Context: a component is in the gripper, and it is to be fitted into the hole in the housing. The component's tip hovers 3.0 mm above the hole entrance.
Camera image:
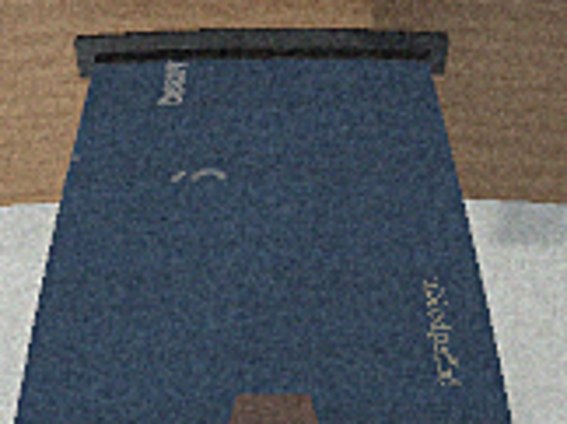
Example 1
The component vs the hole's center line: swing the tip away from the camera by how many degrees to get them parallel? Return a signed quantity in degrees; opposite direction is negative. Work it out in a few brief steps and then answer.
Tip at [261, 61]
50 mm back along its center line: [261, 267]
If it were straight, that would be at [260, 268]
The difference has a component of 0.9 px nearer to the camera
At about 5.86 px/mm, that's 0.9 / 5.86 = 0.2 mm
Its rear end leans asin(0.2 / 50) = 0° that way
So: 0
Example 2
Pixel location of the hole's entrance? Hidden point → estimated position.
[261, 52]
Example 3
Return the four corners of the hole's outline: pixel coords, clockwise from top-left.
[95, 53], [427, 50], [426, 60], [97, 63]
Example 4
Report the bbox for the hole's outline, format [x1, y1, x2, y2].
[95, 50, 427, 63]
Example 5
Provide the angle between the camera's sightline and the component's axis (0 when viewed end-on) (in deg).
30
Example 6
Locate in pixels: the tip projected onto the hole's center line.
[261, 60]
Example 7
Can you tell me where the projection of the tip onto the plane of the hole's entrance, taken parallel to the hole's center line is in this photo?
[261, 52]
